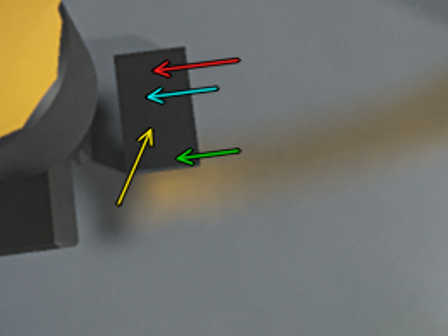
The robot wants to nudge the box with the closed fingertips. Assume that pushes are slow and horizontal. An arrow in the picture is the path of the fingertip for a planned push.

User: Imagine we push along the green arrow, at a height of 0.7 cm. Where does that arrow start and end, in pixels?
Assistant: From [238, 150] to [178, 158]

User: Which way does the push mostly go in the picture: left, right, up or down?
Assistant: left

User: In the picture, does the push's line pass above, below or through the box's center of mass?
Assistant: Below it

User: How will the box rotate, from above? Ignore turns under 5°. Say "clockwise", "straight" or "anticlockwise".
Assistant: clockwise
